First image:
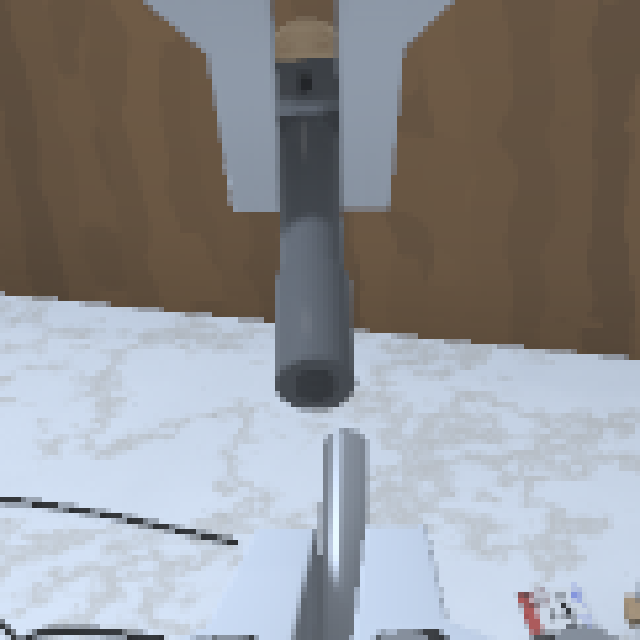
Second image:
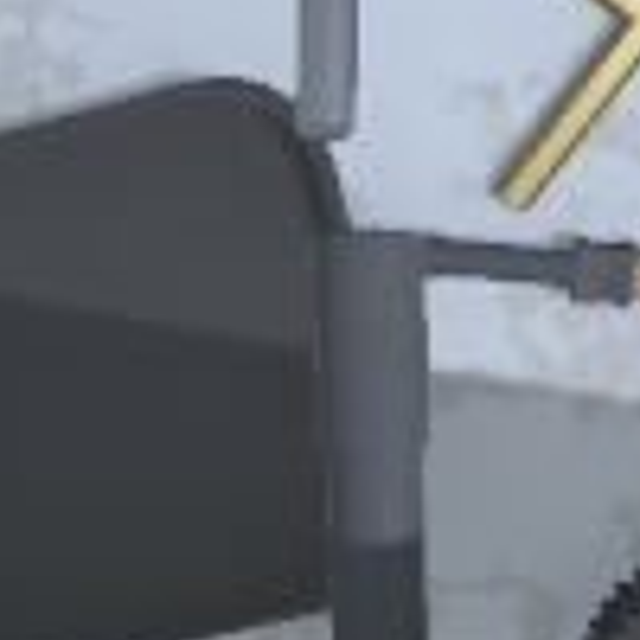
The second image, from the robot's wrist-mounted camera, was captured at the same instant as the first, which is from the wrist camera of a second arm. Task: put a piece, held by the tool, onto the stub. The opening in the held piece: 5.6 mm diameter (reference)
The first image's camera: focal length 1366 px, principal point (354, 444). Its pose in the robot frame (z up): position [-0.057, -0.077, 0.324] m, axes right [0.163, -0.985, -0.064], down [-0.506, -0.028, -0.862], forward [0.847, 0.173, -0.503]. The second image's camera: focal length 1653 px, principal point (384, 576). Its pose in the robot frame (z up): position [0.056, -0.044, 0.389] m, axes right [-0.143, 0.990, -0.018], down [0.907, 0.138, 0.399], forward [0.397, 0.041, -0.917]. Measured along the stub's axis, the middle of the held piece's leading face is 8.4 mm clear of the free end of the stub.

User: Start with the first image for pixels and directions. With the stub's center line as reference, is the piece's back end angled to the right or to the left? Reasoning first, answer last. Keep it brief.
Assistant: Leading end at (315, 385)
50 mm back along its center line: (309, 133)
If it were straight, that would be at (327, 132)
The difference has a component of 18.6 px to the left
At about 6.89 px/mm, that's 18.6 / 6.89 = 2.7 mm
Its back end leans asin(2.7 / 50) = 3° that way, so its leading end points to the right
Final answer: left

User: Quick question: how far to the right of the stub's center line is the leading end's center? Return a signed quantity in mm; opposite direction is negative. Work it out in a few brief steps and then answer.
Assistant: Leading end at (315, 385), stub at (346, 438)
Gap along the axis ≈ 8.4 mm
Pushed straight on, it lands at (312, 437)
Its miss has a component of 33.2 px to the left
Scale that way ≈ 8.52 px/mm
Offset = 33.2 / 8.52 = 3.9 mm
Final answer: -3.9

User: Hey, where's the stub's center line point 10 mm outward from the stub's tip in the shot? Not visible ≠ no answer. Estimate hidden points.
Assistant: (347, 376)

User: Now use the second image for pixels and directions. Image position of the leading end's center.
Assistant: (367, 237)

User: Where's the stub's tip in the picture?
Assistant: (325, 138)

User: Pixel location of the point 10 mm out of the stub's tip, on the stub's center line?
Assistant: (322, 256)

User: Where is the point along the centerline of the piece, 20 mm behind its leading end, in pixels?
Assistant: (374, 469)

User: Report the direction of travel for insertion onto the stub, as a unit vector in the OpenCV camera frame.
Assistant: [0.02, -1.00, -0.07]

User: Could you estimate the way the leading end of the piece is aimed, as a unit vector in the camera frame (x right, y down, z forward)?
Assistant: [-0.03, -1.00, -0.07]

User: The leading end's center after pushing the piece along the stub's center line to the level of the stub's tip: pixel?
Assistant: (370, 138)
